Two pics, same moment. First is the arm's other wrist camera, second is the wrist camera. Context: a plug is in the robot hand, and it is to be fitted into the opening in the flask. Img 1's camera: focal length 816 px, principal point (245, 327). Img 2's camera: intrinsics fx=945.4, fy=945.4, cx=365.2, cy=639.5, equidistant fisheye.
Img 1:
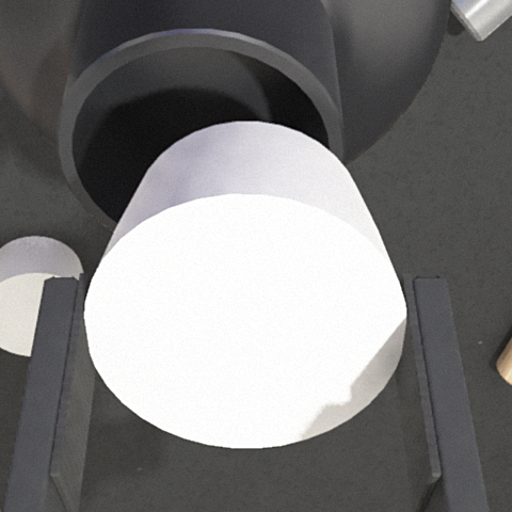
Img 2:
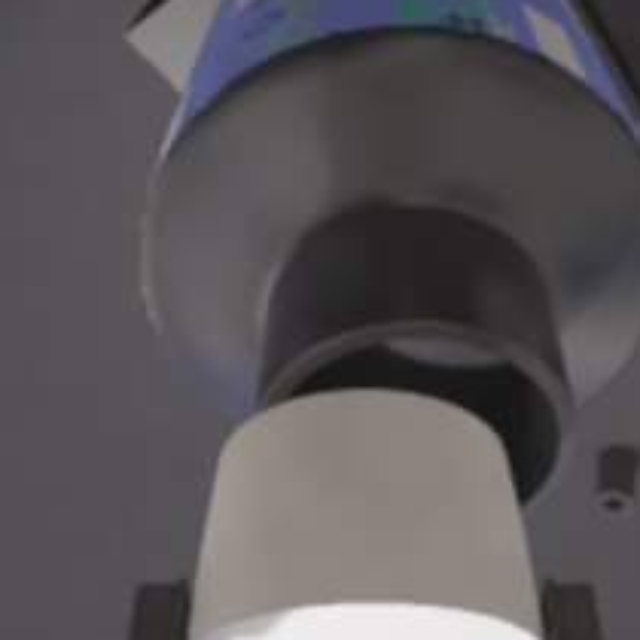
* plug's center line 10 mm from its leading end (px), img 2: (364, 554)
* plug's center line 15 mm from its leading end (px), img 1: (246, 296)
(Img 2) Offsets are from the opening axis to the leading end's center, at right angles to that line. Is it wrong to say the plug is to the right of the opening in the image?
Yes
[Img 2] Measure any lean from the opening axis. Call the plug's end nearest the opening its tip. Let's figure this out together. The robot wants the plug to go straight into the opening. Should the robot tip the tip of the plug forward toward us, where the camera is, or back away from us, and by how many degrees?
Back away from us, 13 degrees.
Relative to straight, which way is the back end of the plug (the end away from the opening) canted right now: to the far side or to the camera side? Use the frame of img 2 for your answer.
Far side
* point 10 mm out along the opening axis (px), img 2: (418, 516)
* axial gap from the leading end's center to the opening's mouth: 7.8 mm
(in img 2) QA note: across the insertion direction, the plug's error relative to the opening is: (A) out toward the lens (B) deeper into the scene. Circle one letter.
A
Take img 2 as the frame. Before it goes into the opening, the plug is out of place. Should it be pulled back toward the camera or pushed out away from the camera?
Pushed out
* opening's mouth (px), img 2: (415, 451)
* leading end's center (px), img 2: (362, 470)
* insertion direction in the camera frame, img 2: [0.00, -0.84, 0.54]
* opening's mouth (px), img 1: (201, 161)
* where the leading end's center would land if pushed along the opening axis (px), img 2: (362, 420)
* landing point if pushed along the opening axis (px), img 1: (247, 190)
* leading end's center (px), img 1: (247, 230)
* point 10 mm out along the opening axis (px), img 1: (198, 213)
